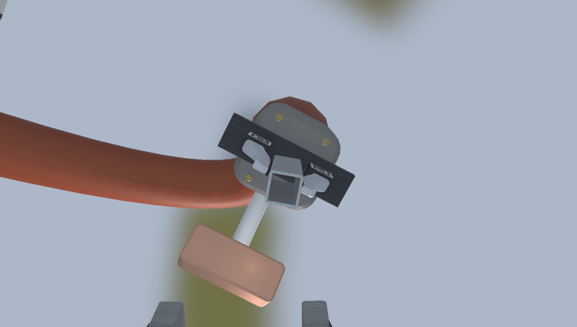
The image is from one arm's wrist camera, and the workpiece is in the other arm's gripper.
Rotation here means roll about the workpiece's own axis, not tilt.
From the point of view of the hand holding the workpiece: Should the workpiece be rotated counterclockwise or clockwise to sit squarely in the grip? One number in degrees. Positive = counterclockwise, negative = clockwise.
17

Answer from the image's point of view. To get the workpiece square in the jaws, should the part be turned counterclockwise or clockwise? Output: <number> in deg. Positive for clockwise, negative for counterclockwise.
17

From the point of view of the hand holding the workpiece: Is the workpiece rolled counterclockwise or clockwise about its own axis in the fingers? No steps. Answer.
clockwise

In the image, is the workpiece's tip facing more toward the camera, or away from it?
toward
